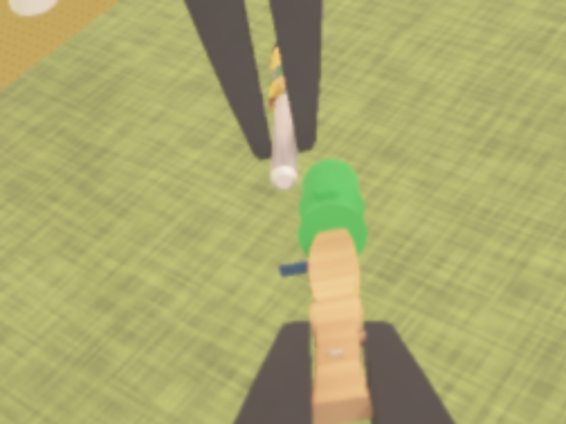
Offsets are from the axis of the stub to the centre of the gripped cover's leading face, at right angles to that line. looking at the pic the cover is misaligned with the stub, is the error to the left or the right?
to the right

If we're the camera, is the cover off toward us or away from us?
toward us

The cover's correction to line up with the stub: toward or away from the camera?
Away

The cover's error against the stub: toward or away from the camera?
Toward
